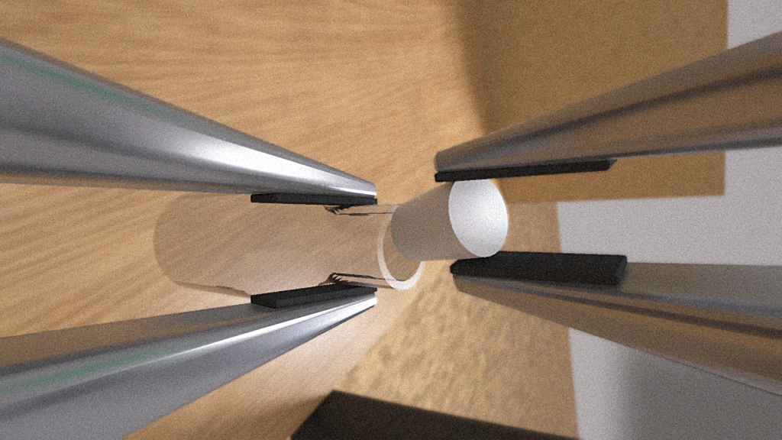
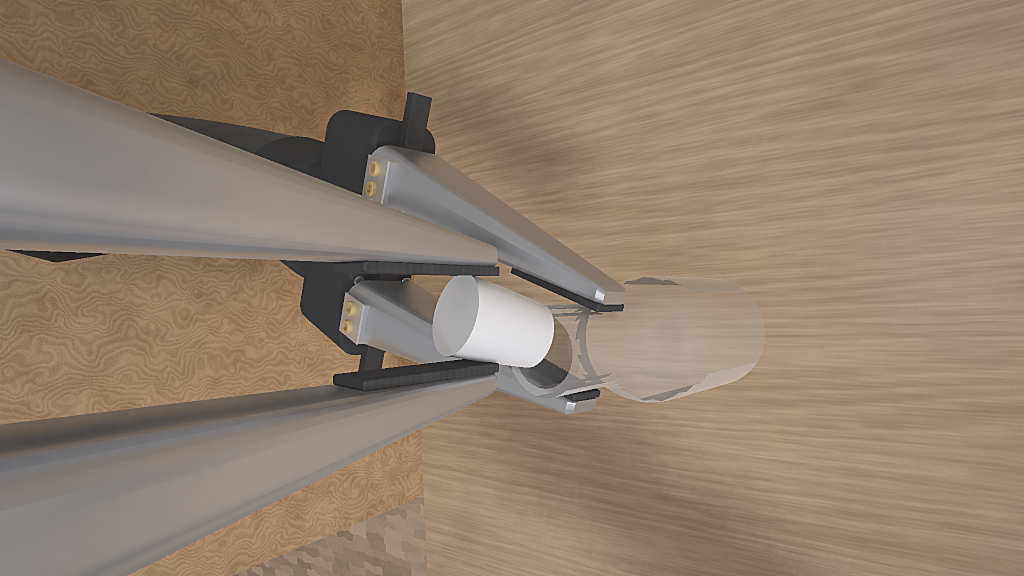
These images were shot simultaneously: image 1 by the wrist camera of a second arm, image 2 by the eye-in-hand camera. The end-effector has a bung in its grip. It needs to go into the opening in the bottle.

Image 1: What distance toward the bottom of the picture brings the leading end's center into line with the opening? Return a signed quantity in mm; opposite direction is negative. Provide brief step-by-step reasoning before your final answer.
Leading end at (415, 231), opening at (404, 246)
Gap along the axis ≈ 4.7 mm
Pushed straight in, it lands at (401, 230)
Its miss has a component of 15.7 px toward the top of the picture
Scale that way ≈ 3.45 px/mm
Offset = 15.7 / 3.45 = 4.6 mm
=> 4.6
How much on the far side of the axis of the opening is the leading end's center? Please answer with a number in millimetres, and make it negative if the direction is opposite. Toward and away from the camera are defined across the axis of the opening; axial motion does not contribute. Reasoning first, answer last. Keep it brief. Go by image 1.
Image 1: leading end at (415, 231), opening at (404, 246)
Image 2: leading end at (532, 334), opening at (542, 351)
Let g be the gap along the axis, d the offset away from image 1's camera, and s the offset downward in image 1
s ≈ -4.5 mm
In image 1 it looks 3.0 mm out along the axis: 0.82 g + 0.58 d + 0.01 s = 3.0
In image 2 it looks 2.2 mm out along the axis: 0.64 g - 0.67 d + 0.38 s = 2.2
Solving: g = 4.7 mm, d = -1.4 mm
=> -1.4
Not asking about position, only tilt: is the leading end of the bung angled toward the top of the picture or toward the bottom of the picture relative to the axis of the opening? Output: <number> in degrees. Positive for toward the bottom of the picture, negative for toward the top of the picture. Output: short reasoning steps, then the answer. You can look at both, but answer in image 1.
Leading end at (415, 231)
20 mm back along its center line: (466, 217)
If it were straight, that would be at (480, 231)
The difference has a component of 13.0 px toward the top of the picture
At about 3.97 px/mm, that's 13.0 / 3.97 = 3.3 mm
Its tail end leans asin(3.3 / 20) = 9° that way, so its leading end points toward the bottom of the picture
=> 9
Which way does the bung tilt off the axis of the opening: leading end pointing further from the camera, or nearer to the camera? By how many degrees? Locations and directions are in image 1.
16° further
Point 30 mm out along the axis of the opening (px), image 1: (501, 249)
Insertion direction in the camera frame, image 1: [-0.80, 0.01, 0.60]
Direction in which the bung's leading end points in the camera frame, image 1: [-0.59, 0.18, 0.78]
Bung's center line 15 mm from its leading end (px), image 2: (486, 322)
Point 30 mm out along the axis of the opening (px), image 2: (460, 361)
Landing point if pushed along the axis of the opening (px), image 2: (543, 333)
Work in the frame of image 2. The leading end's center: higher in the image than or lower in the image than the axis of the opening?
Higher
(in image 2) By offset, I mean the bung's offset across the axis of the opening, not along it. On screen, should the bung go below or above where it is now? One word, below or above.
below
